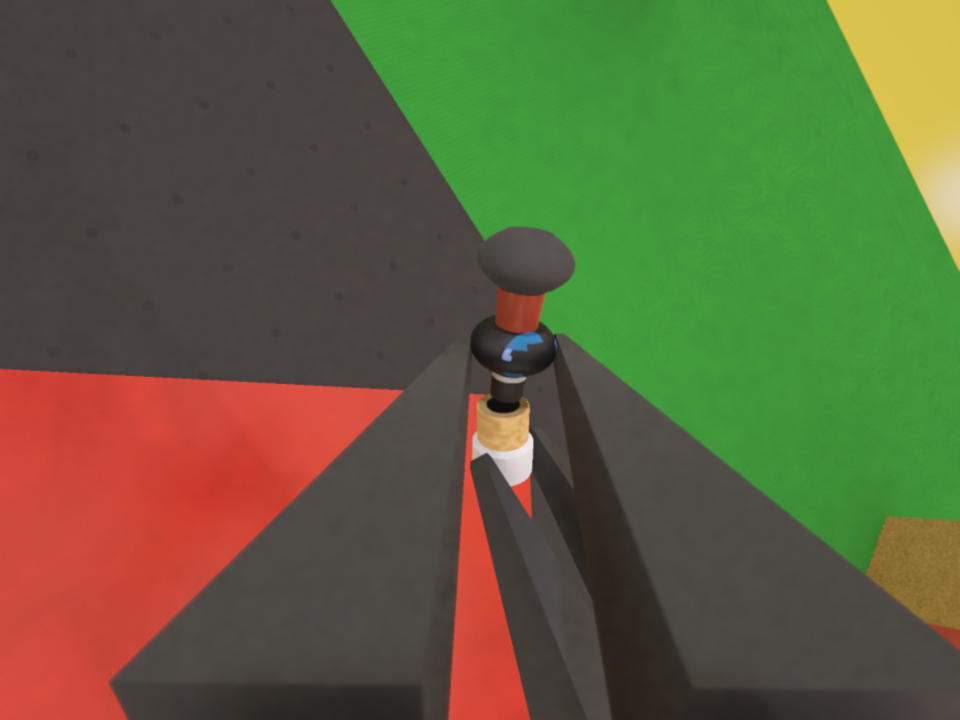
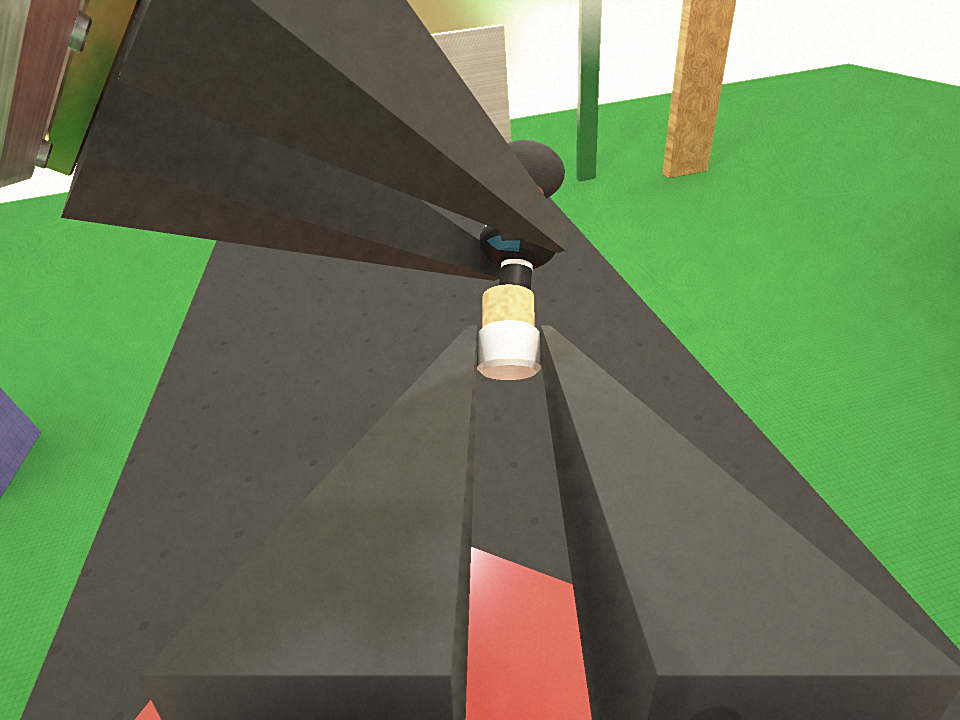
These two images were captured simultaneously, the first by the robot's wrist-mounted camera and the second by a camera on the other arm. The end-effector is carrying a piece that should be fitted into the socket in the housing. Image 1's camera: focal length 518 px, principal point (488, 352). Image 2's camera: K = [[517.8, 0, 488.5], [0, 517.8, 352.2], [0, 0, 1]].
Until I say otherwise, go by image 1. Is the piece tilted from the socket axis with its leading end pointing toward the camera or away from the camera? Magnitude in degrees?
toward, 1°

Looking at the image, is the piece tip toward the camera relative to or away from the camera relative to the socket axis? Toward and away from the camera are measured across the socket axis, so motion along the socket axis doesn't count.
away

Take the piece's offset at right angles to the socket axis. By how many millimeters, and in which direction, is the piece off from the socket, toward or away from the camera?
2 mm away from the camera

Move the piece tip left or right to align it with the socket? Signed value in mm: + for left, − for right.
1

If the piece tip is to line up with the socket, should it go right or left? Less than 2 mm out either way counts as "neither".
neither
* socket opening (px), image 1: (503, 404)
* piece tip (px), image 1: (505, 394)
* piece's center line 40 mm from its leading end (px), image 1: (526, 260)
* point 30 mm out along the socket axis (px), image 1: (504, 306)
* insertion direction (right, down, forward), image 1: [0.00, 0.90, 0.44]
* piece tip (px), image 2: (514, 290)
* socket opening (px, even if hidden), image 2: (508, 295)
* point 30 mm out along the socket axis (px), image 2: (507, 208)
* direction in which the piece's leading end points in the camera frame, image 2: [-0.09, 0.96, -0.25]
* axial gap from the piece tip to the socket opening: 2 mm
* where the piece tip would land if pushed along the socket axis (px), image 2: (514, 296)
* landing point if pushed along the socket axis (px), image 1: (505, 400)
